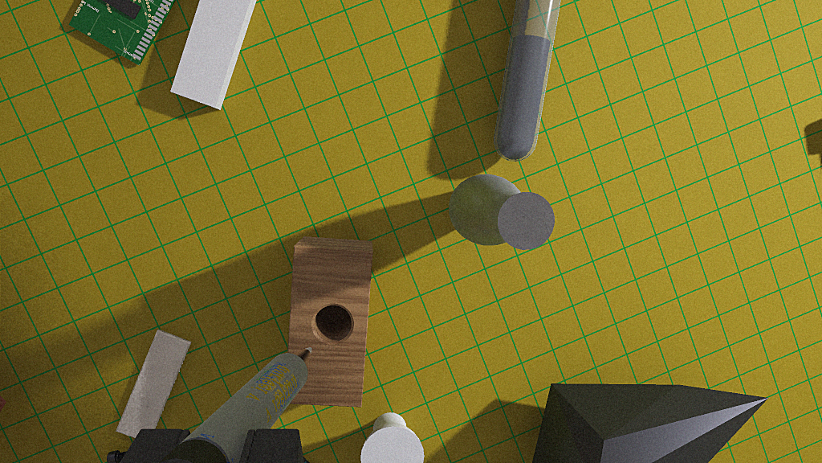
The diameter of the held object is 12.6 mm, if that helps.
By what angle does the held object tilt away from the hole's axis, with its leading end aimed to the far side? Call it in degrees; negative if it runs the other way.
1

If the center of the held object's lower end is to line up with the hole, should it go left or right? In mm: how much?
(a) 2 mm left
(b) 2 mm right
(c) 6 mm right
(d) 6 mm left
c

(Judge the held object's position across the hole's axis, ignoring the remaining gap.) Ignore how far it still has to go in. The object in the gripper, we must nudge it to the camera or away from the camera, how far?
To the camera, 6 mm.

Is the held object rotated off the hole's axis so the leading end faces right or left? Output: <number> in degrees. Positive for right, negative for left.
8
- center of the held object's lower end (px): [310, 348]
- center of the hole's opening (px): [332, 324]
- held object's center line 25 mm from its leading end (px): [292, 368]
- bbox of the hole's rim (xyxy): [313, 305, 351, 342]
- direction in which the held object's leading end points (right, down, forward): [0.06, -0.05, 1.00]
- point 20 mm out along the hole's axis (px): [329, 338]

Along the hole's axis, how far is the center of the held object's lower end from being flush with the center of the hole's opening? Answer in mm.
Unclear when looking along the axis: about 2 to 26 mm. A side view would help.
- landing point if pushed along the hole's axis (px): [314, 335]
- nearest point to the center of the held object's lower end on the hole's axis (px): [330, 336]
